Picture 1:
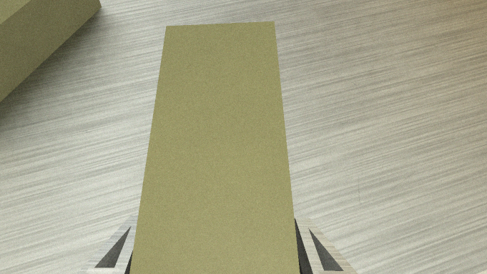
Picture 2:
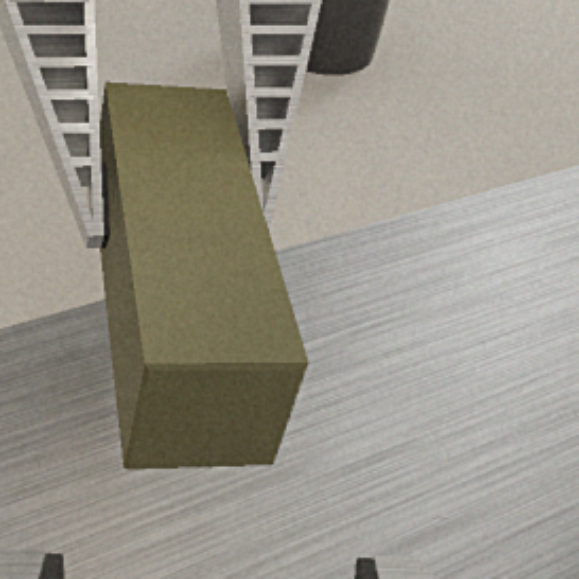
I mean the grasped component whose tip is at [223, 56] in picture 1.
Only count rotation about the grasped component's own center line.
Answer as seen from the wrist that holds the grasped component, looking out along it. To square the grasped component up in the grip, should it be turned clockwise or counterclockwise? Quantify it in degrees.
4.9° clockwise
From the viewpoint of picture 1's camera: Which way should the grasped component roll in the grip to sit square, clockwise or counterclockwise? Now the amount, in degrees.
4.9° clockwise
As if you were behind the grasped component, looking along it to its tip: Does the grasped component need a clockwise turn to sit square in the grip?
yes
